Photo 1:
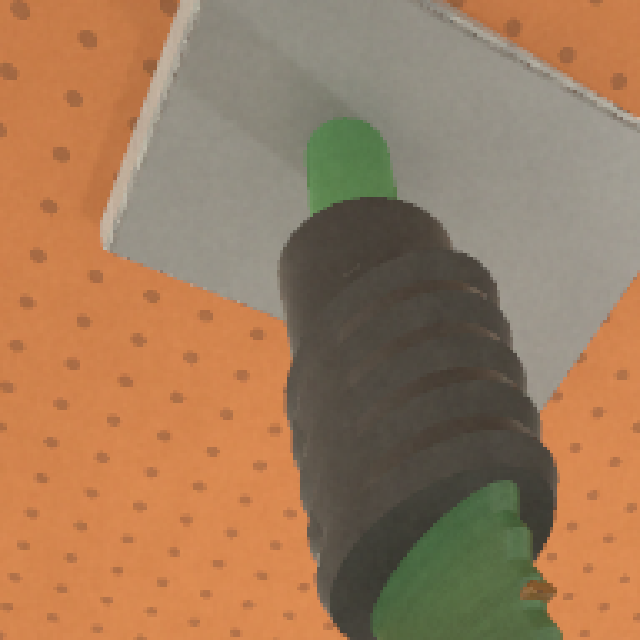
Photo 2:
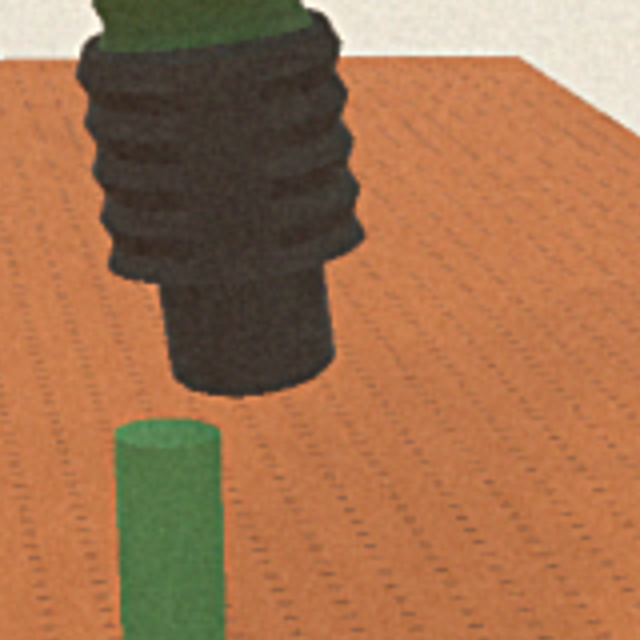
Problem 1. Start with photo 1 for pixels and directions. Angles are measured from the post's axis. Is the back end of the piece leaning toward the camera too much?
No

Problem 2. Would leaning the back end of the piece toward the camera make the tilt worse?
No

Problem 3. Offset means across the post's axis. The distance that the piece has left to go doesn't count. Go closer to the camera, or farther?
Farther.

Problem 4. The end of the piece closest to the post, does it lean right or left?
It leans left.

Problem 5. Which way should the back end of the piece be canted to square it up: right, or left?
It should be canted left.
